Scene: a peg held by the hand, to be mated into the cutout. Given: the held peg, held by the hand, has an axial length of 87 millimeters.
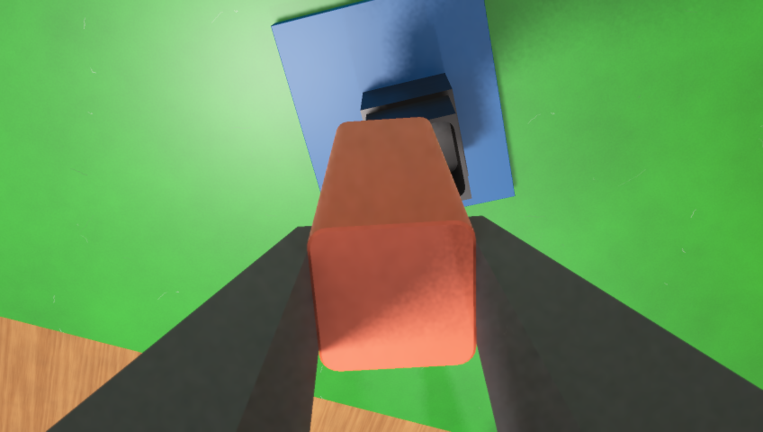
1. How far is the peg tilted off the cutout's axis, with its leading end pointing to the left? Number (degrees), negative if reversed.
1
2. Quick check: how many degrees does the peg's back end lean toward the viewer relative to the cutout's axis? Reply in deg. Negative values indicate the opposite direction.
3
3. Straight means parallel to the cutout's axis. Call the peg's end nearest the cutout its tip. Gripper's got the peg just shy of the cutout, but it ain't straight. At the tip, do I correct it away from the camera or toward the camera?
Toward
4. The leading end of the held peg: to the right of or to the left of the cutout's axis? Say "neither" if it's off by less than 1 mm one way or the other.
Left
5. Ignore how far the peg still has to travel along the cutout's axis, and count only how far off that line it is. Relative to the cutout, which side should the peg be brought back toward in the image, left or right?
Right
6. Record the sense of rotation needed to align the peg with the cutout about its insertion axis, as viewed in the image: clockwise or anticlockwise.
anticlockwise
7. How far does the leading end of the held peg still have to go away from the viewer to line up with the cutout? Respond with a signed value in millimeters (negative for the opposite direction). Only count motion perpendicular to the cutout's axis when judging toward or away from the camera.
13
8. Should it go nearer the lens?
No
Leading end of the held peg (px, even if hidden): (386, 165)
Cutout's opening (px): (419, 167)
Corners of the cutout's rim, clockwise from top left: (369, 137), (452, 118), (467, 195), (388, 212)
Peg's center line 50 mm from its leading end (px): (389, 224)
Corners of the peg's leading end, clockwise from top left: (337, 123), (429, 117), (432, 205), (344, 210)
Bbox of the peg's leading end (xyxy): [337, 117, 432, 210]
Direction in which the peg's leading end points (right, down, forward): [0.00, -0.36, 0.93]
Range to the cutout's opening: 22.5 cm
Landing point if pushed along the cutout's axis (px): (385, 136)
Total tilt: 4 degrees
